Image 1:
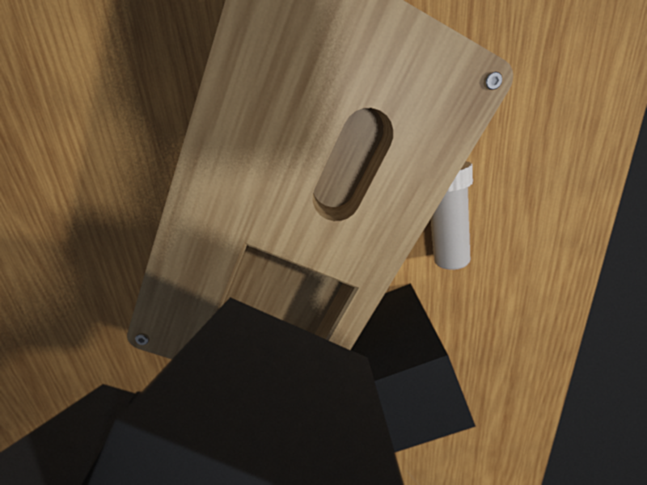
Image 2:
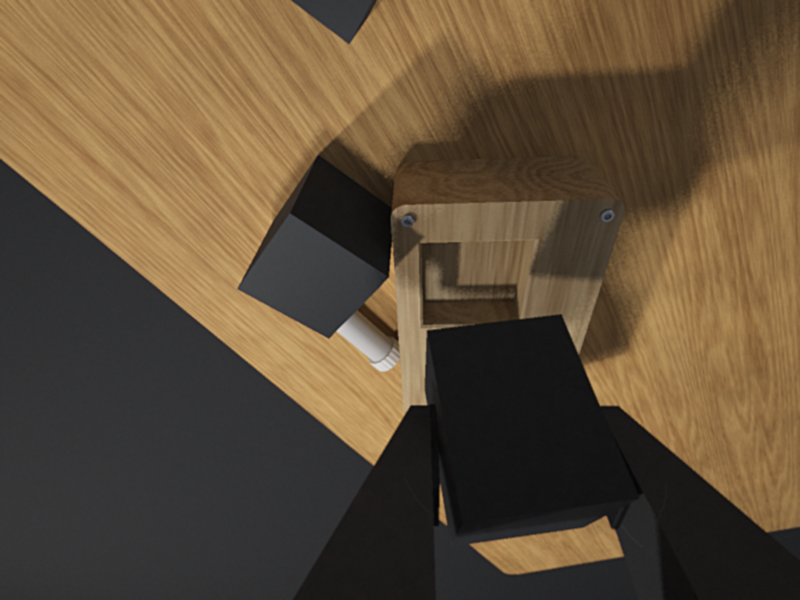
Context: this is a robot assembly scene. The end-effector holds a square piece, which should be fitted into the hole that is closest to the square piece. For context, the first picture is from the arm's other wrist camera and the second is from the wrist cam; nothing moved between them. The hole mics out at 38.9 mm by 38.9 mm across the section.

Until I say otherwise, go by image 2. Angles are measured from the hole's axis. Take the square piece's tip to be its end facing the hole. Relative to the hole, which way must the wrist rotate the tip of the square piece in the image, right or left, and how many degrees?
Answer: Right, 5 degrees

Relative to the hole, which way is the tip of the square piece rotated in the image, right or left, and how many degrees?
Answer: Left, 5 degrees

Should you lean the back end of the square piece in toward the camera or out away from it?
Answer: toward

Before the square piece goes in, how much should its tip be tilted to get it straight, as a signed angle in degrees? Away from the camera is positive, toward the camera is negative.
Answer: +15°

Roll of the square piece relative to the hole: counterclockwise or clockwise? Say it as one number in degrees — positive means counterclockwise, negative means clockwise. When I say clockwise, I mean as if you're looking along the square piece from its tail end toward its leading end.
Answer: 0

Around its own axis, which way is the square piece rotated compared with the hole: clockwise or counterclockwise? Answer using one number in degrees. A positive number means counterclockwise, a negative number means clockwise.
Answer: 0
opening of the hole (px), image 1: [280, 313]
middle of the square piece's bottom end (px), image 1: [269, 391]
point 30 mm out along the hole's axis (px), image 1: [270, 379]
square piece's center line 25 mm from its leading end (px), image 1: [248, 467]
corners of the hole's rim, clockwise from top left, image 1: [246, 246], [355, 288], [308, 370], [209, 337]
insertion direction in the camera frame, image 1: [-0.03, -0.40, 0.92]
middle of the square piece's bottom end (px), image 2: [485, 355]
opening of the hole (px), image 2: [474, 287]
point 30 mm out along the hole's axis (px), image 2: [484, 345]
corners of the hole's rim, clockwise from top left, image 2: [421, 244], [535, 241], [520, 325], [422, 326]
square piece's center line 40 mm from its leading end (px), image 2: [523, 492]
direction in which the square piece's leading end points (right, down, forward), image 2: [-0.12, -0.80, 0.59]
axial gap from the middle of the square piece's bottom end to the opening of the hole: 34.2 mm
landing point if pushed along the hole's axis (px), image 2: [474, 287]
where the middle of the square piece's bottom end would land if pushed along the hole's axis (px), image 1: [280, 313]
